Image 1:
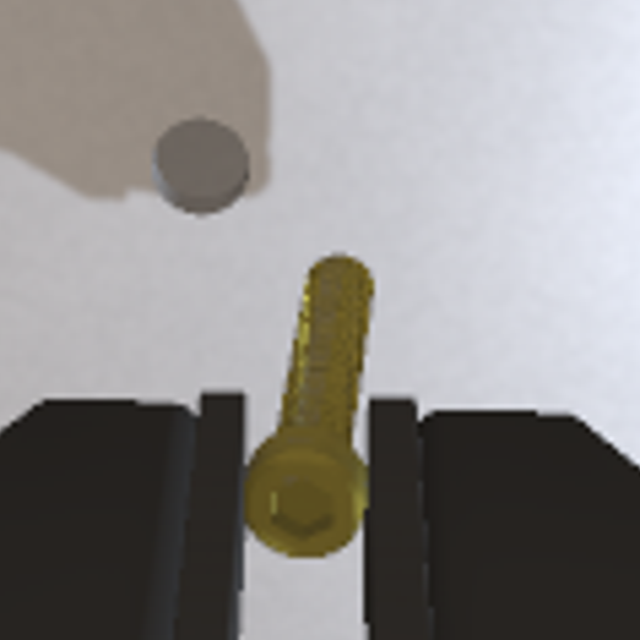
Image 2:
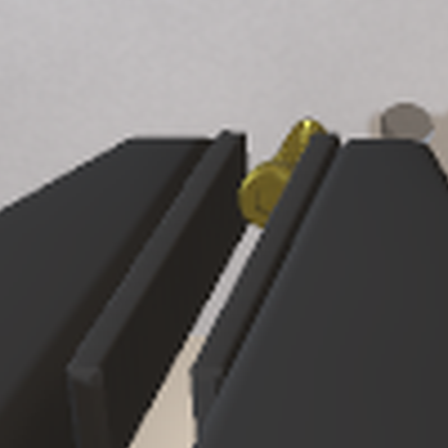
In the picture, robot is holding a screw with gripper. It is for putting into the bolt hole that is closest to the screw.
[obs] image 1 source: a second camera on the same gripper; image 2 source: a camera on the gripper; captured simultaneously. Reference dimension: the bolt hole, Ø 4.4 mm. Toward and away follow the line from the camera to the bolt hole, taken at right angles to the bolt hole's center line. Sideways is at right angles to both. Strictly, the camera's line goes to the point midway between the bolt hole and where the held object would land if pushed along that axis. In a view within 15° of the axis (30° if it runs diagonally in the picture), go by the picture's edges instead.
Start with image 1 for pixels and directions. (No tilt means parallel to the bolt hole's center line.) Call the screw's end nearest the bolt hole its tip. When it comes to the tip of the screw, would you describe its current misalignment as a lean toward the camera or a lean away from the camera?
Toward
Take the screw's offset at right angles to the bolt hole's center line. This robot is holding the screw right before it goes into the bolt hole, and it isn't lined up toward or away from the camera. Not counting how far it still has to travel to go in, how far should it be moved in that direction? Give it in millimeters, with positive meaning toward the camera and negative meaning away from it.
+2.3 mm
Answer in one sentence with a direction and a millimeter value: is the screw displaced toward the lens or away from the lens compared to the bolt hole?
It is displaced 2.3 mm away from the lens.
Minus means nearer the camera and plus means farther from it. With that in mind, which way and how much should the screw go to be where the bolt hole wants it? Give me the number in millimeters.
-2.3 mm
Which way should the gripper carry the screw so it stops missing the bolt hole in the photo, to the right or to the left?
It should carry it to the left.
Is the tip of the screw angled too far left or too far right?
Too far right
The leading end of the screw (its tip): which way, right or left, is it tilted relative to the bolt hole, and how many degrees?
Right, 4°
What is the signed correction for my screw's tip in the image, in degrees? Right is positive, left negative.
-4°
